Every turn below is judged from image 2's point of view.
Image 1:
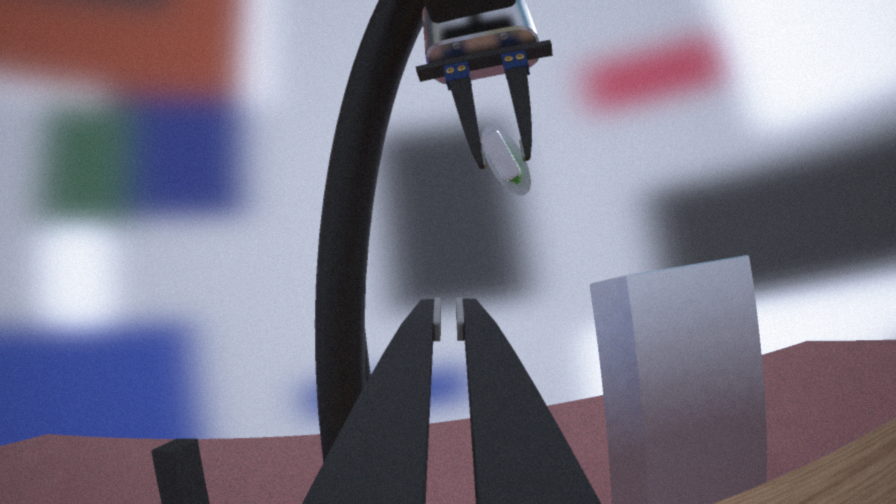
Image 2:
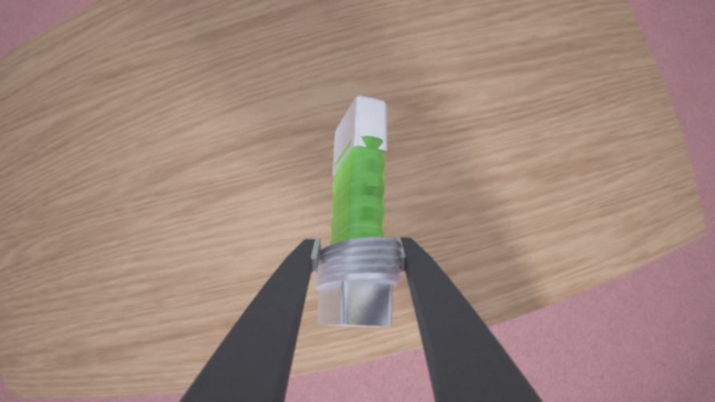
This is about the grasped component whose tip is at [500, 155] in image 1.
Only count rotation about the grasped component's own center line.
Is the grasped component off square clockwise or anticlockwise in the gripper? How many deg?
19° clockwise

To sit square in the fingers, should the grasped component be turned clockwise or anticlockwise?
Anticlockwise
